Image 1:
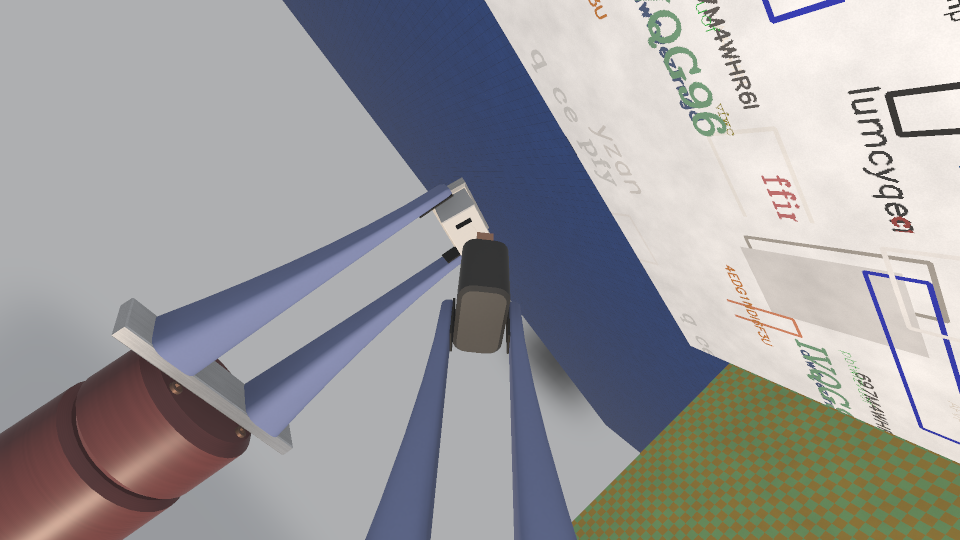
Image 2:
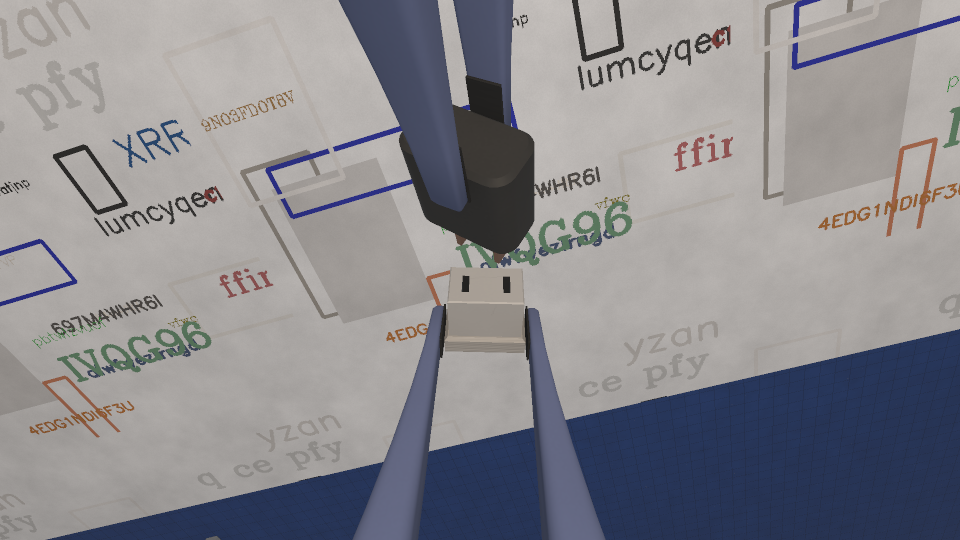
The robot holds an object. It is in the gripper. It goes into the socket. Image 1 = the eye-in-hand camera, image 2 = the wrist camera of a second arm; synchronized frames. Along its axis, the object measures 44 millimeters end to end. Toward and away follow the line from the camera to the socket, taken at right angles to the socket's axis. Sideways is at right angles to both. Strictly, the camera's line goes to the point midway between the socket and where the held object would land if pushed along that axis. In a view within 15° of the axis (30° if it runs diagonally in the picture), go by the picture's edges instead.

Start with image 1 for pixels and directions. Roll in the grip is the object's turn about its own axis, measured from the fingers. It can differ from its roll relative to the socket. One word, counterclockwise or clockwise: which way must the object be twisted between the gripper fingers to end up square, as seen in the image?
counterclockwise
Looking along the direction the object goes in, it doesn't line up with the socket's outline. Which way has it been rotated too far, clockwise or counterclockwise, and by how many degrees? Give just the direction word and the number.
clockwise 31
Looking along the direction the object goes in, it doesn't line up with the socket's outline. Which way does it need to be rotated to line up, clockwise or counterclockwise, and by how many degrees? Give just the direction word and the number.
counterclockwise 31
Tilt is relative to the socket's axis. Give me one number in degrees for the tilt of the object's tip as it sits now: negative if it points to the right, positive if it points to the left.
-17°
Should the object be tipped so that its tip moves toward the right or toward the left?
Its tip should move toward the left.
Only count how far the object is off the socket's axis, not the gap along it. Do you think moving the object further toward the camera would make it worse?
Yes
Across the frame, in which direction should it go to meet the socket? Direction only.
left
